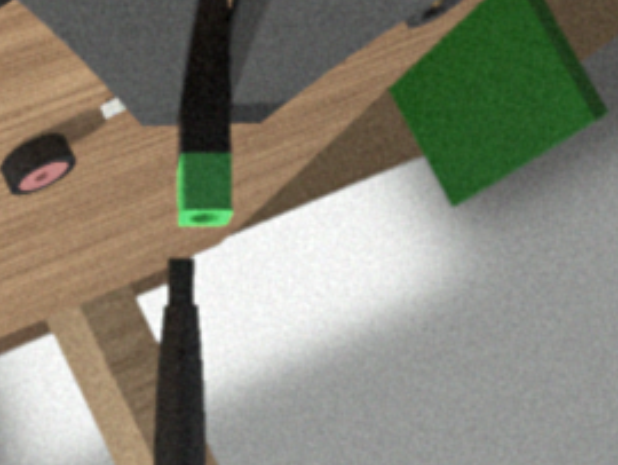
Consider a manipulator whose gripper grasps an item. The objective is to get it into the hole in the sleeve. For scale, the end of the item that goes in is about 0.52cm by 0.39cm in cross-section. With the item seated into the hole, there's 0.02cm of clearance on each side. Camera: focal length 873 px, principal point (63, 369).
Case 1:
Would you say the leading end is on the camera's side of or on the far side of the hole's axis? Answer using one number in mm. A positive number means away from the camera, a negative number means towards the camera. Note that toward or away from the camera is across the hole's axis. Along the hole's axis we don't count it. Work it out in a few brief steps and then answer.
Leading end at (181, 257), hole at (204, 218)
Gap along the axis ≈ 3.8 mm
Pushed straight in, it lands at (181, 232)
Its miss has a component of 13.5 px away from the camera
Scale that way ≈ 1.64 px/mm
Offset = 13.5 / 1.64 = 8.2 mm
So: 8.2

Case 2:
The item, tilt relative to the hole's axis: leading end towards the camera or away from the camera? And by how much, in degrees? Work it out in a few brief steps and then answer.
If it were straight, the item would be seen about 78° from end-on
It's seen about 88° from end-on
Its rear end leans 88 - 78 = 10° away from the camera, so its leading end points towards the camera
So: Towards, 10°

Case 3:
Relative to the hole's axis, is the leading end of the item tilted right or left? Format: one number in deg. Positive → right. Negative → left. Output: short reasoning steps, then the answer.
Leading end at (181, 257)
30 mm back along its center line: (179, 455)
If it were straight, that would be at (184, 458)
The difference has a component of 4.7 px left
At about 6.71 px/mm, that's 4.7 / 6.71 = 0.7 mm
Its rear end leans asin(0.7 / 30) = 1° that way, so its leading end points right
So: 1

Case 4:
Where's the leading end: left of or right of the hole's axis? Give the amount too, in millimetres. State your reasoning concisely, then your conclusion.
Leading end at (181, 257), hole at (204, 218)
Gap along the axis ≈ 3.8 mm
Pushed straight in, it lands at (181, 232)
Its miss has a component of 23.8 px left
Scale that way ≈ 6.95 px/mm
Offset = 23.8 / 6.95 = 3.4 mm
So: Left, 3.4 mm

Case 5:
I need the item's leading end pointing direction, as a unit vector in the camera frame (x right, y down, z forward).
[0.00, -1.00, -0.09]

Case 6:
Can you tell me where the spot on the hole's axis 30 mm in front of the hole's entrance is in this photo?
(208, 432)

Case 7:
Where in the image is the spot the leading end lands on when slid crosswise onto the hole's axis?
(205, 245)
